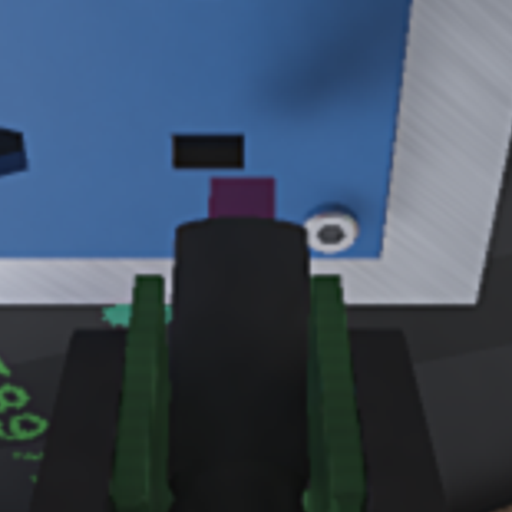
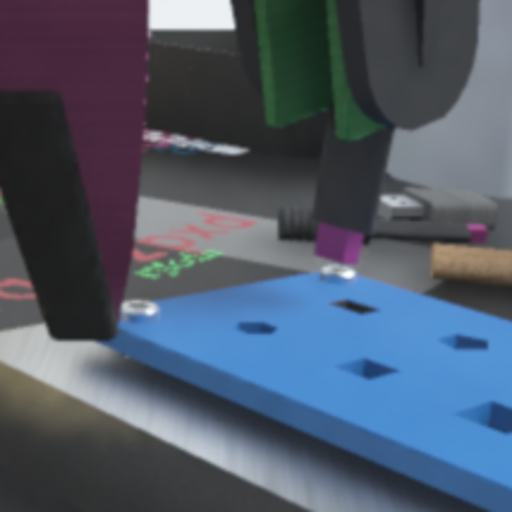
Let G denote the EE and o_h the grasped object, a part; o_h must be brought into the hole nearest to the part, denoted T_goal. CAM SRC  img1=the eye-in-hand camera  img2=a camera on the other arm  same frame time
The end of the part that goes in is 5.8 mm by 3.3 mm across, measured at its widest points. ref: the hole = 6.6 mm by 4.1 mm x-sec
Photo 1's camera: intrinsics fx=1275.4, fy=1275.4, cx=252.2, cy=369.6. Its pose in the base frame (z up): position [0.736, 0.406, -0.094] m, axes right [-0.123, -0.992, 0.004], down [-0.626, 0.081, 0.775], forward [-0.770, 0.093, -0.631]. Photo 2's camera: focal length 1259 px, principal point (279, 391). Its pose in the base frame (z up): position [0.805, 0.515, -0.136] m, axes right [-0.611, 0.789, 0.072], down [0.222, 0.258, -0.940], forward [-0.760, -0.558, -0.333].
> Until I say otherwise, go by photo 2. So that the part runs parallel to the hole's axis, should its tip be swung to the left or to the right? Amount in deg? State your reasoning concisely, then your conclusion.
Tip at (335, 259)
10 mm back along its center line: (348, 190)
If it were straight, that would be at (341, 190)
The difference has a component of 6.8 px to the right
At about 7.12 px/mm, that's 6.8 / 7.12 = 1.0 mm
Its tail end leans asin(1.0 / 10) = 6° that way, so its tip points to the left
So: Right, 6°

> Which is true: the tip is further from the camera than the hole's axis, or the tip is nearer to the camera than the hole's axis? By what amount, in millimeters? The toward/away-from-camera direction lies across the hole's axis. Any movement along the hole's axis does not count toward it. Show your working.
Photo 2: tip at (335, 259), hole at (354, 306)
Photo 1: tip at (242, 188), hole at (208, 151)
Let g be the gap along the axis, d the offset away from photo 2's camera, and s the offset to the right in photo 2
s ≈ -3.3 mm
In photo 2 it looks 6.4 mm out along the axis: 0.96 g + 0.26 d = 6.4
In photo 1 it looks 3.1 mm across the axis (right is positive): 0.69 d - 0.73 s = 3.1
Solving: g = 6.4 mm, d = 1.0 mm
So: Further, 1.0 mm

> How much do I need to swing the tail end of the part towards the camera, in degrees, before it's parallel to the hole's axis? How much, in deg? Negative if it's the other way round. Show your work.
If it were straight, the part would be seen about 77° from end-on
It's seen about 82° from end-on
Its tail end leans 82 - 77 = 5° further from the camera, so its tip points nearer to the camera
So: 5
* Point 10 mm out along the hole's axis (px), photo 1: (206, 228)
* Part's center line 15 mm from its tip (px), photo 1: (240, 330)
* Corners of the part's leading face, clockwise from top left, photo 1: (209, 175), (275, 176), (274, 200), (210, 199)
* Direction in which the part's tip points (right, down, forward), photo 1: [0.01, -0.85, 0.52]
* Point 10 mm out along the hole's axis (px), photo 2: (360, 238)
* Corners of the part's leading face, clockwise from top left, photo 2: (313, 255), (328, 255), (358, 264), (342, 264)
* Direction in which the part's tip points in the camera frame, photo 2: [-0.17, 0.95, 0.25]
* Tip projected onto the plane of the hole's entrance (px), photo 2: (331, 302)
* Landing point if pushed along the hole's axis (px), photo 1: (242, 140)

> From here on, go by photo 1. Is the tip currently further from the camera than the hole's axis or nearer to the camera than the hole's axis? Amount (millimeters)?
Nearer, 1.4 mm

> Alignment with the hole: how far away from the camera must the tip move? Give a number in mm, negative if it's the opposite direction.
1.4
